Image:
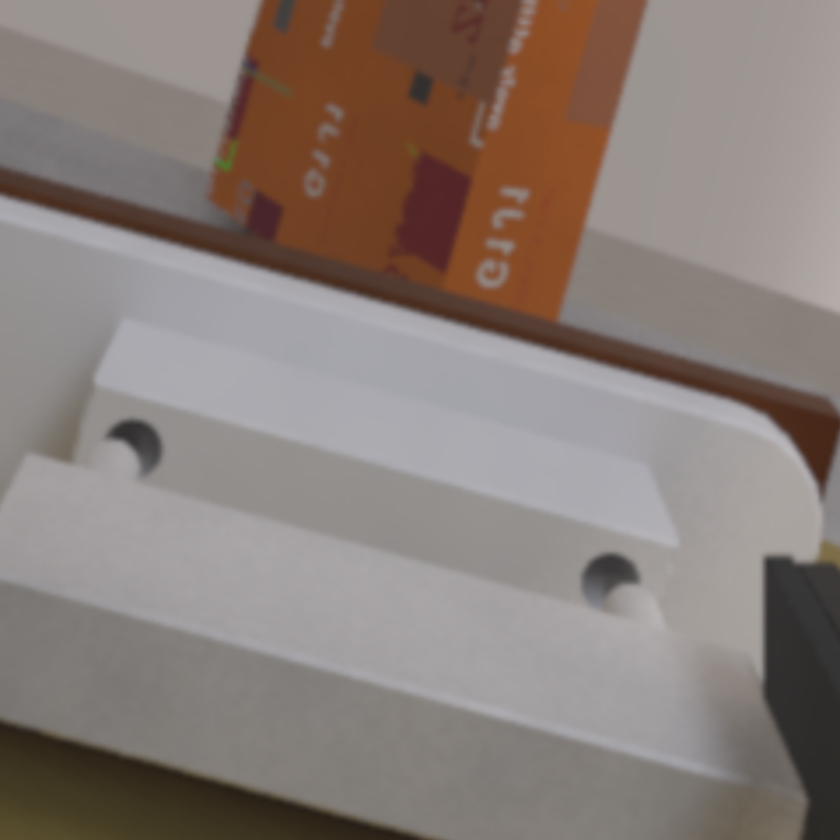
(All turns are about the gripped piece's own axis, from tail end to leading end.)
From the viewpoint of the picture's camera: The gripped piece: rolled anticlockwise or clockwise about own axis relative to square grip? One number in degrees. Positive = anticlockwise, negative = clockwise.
-16

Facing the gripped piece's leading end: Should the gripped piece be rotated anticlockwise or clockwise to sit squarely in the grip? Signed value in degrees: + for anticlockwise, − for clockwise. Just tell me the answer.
-16

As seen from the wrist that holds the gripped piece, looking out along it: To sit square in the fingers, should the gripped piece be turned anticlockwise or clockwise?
anticlockwise

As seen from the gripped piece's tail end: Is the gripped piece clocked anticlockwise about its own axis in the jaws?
no
